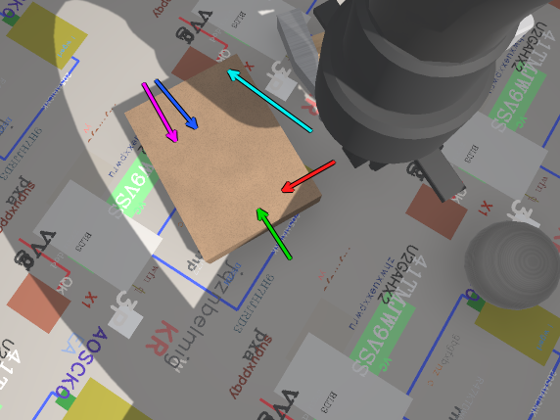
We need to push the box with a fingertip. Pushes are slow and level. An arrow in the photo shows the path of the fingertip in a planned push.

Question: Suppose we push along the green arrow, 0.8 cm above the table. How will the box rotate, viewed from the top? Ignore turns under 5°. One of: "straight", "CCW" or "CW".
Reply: straight
